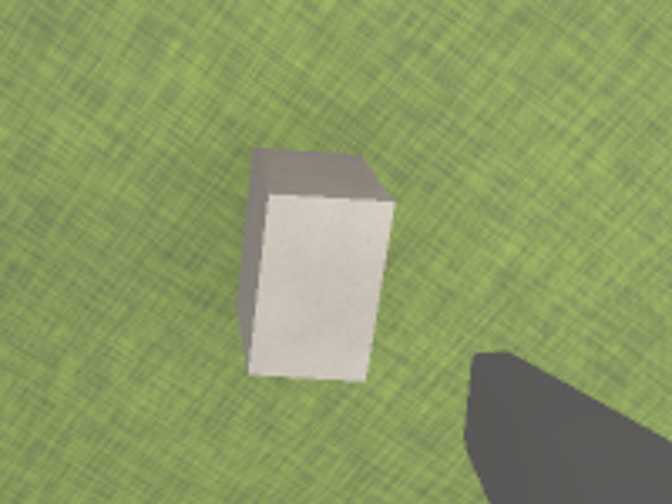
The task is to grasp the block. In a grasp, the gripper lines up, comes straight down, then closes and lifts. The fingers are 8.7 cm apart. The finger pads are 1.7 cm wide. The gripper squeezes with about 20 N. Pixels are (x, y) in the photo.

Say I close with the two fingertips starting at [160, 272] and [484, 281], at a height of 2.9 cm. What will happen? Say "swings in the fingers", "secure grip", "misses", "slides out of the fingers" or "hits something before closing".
secure grip
